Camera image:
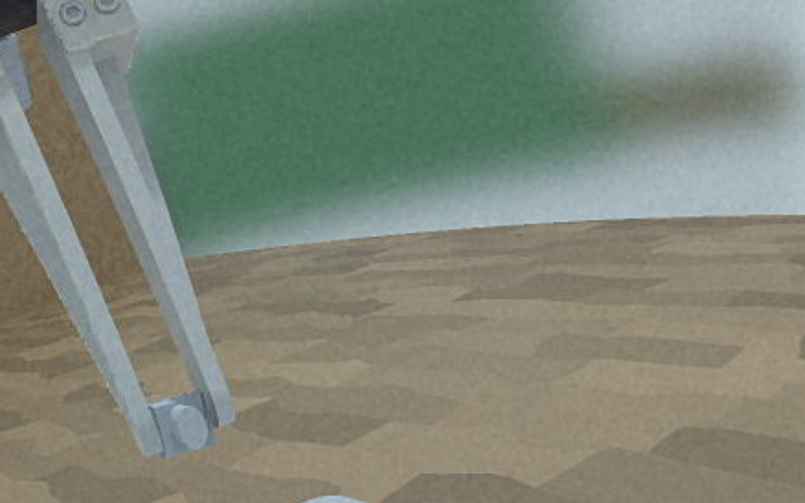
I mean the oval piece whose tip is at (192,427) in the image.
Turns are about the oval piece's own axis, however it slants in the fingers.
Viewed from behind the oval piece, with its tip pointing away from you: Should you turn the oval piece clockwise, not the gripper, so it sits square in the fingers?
yes

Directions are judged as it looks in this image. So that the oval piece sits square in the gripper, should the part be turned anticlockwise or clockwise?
anticlockwise
